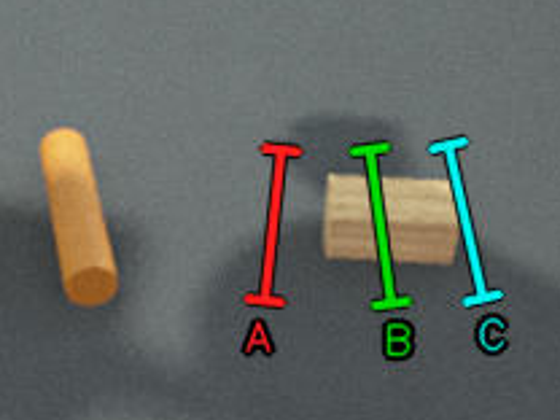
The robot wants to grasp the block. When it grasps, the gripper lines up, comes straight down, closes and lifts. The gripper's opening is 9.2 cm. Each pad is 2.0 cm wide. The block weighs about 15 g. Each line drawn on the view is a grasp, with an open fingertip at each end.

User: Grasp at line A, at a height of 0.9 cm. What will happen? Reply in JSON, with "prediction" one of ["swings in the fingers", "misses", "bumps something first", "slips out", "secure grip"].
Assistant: {"prediction": "misses"}
